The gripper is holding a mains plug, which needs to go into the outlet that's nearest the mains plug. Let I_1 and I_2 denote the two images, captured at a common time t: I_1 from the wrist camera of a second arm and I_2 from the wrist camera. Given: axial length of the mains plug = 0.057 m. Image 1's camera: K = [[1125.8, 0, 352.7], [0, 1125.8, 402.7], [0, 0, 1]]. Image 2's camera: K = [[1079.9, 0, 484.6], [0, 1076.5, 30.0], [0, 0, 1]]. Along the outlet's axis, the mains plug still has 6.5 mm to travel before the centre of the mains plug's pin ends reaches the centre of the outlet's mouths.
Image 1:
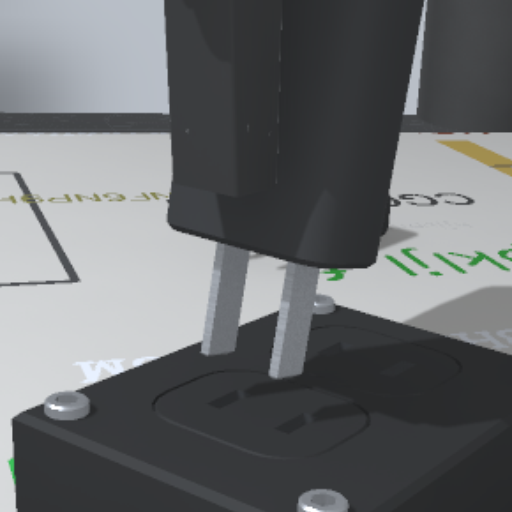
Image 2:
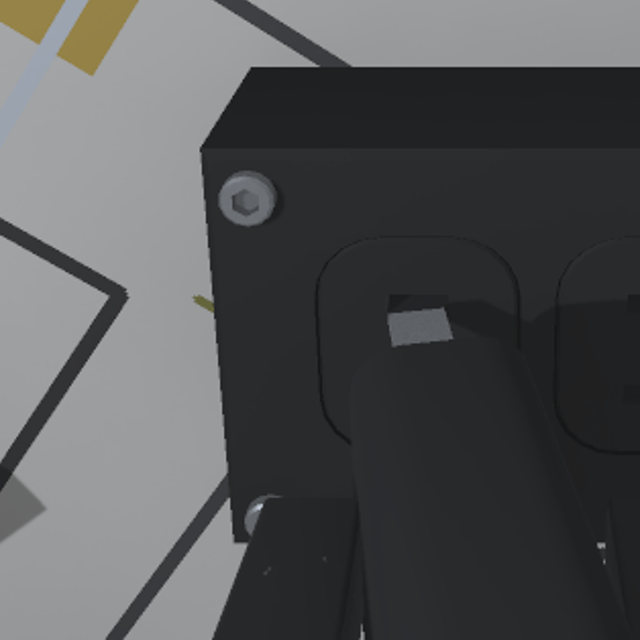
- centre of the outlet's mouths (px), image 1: [261, 410]
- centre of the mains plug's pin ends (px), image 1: [250, 365]
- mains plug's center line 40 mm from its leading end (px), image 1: [294, 88]
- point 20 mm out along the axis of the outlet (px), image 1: [267, 282]
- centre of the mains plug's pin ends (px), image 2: [417, 363]
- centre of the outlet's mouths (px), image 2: [418, 349]
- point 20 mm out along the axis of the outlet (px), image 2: [407, 461]
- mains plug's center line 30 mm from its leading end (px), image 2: [460, 559]
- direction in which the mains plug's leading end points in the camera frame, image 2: [-0.19, -0.29, 0.94]
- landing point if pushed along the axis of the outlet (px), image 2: [420, 331]
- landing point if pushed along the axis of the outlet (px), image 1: [249, 405]
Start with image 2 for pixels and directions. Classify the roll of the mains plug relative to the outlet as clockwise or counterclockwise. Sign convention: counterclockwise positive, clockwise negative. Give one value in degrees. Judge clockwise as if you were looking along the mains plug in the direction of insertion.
0
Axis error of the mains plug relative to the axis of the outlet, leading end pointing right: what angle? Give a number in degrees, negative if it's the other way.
-11
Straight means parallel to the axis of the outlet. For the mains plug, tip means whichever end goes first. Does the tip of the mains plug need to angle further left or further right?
Further right
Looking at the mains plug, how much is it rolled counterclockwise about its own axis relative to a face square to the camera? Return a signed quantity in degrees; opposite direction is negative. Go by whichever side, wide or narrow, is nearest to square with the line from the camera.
-10
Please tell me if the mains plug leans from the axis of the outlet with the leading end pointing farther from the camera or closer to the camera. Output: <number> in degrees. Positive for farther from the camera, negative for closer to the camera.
1
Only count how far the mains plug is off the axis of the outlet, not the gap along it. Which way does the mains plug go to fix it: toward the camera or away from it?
Away from the camera, 2.6 mm.
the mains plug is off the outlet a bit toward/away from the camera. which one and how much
toward, 2.6 mm
